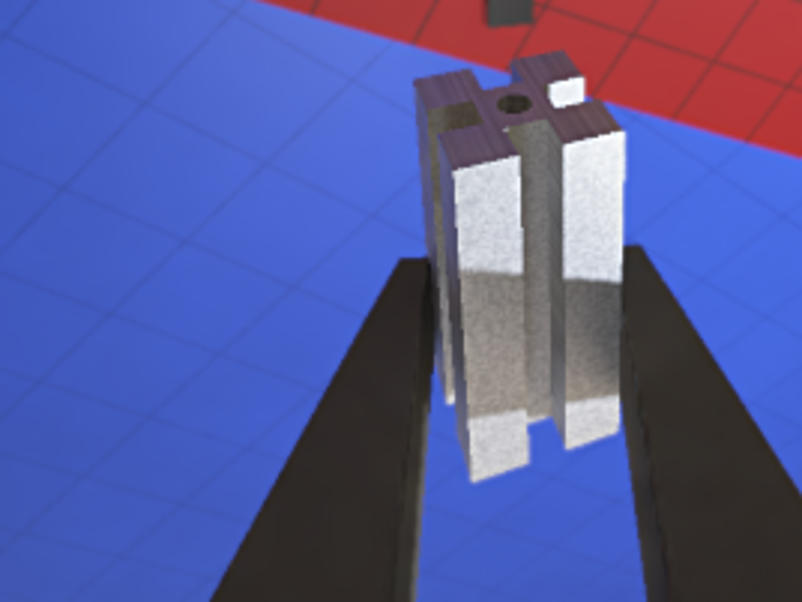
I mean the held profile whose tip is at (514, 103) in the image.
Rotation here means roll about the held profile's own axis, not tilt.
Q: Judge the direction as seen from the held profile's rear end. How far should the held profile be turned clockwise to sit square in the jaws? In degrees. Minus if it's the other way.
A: -17.0
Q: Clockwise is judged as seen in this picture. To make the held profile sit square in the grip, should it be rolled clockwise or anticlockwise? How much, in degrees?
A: clockwise, 17.0°
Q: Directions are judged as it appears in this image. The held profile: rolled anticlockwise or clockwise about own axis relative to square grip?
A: anticlockwise
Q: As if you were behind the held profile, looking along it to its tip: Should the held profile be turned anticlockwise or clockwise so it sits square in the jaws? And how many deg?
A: anticlockwise, 17.0°
